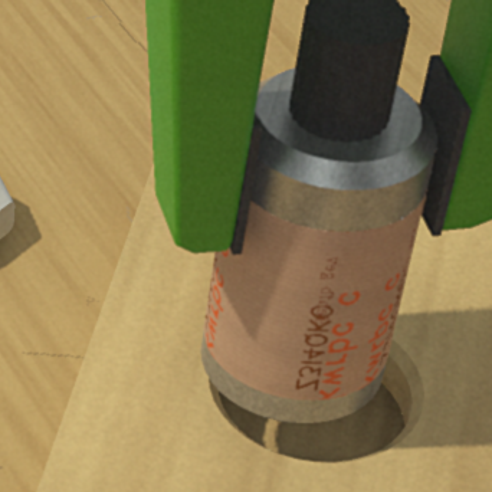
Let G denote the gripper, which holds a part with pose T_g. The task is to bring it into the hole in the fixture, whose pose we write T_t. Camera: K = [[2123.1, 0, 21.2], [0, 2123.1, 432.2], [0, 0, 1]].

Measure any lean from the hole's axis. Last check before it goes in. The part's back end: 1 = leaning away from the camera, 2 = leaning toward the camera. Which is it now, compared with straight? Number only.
1
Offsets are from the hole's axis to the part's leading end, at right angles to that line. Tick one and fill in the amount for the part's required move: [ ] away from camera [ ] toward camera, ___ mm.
Away from camera, 1.2 mm
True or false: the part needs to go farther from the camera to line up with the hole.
True
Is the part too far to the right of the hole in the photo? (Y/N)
N
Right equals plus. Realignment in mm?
3.3 mm
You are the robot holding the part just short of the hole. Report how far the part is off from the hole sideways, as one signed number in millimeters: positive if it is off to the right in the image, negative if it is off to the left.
-3.3 mm
